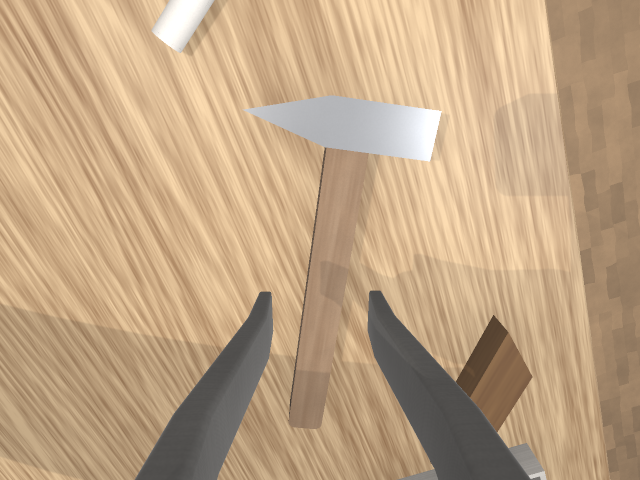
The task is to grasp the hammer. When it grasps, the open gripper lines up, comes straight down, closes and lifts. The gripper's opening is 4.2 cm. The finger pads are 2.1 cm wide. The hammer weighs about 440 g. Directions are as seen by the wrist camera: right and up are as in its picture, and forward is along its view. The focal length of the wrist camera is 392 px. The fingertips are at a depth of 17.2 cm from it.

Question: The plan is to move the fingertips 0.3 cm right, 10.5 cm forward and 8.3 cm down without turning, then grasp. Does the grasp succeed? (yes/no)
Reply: no

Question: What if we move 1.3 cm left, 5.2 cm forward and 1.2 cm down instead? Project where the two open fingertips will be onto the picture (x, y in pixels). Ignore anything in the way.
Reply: (260, 317) and (333, 316)
